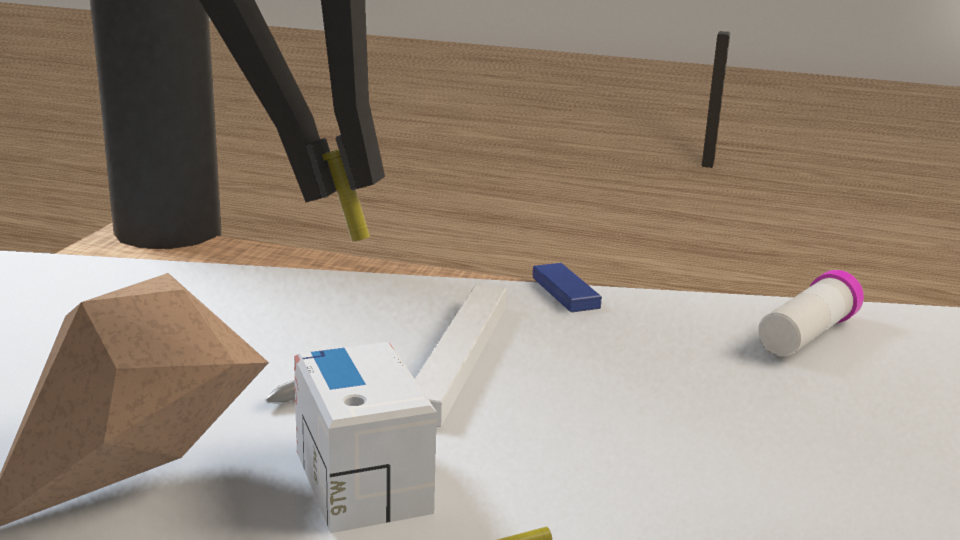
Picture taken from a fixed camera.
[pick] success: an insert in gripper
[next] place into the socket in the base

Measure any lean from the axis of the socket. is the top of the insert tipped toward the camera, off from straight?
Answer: no
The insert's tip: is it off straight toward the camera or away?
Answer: Toward, by 13°.
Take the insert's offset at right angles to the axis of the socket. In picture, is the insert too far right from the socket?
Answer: Yes
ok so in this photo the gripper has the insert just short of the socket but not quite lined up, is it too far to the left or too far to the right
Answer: too far to the right
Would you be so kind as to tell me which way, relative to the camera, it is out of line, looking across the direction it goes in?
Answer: Toward the camera
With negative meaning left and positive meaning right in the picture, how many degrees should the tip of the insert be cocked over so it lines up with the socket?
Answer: -16°
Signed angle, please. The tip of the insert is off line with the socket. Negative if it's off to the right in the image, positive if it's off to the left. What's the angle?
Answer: -16°
